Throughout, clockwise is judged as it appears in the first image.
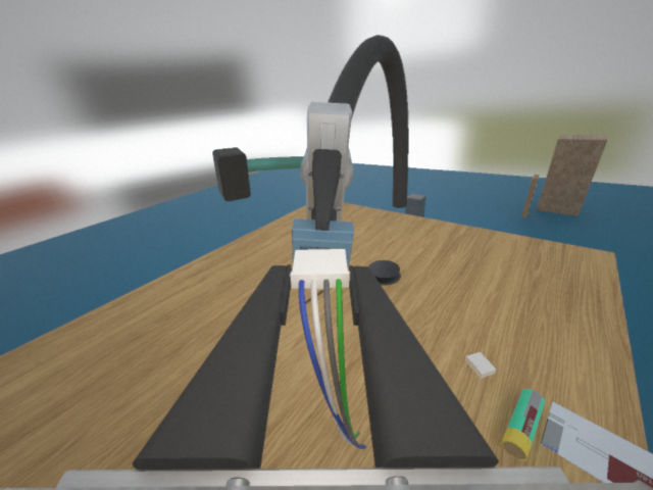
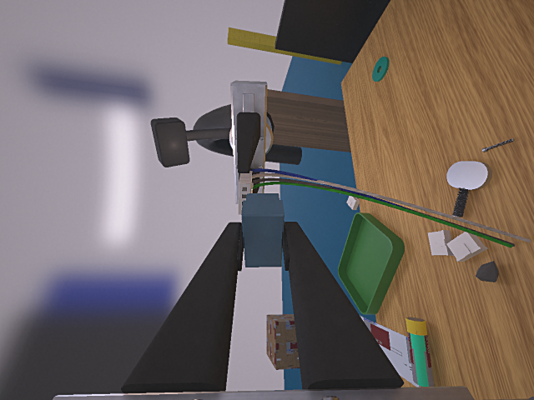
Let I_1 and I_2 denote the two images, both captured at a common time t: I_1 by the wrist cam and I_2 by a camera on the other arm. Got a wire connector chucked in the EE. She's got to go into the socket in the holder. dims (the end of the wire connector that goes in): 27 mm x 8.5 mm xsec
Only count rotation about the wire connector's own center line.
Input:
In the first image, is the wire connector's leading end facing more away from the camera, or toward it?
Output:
away
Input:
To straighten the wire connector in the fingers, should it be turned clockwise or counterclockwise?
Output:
clockwise
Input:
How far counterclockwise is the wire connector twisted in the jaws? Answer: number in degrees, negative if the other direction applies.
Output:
2
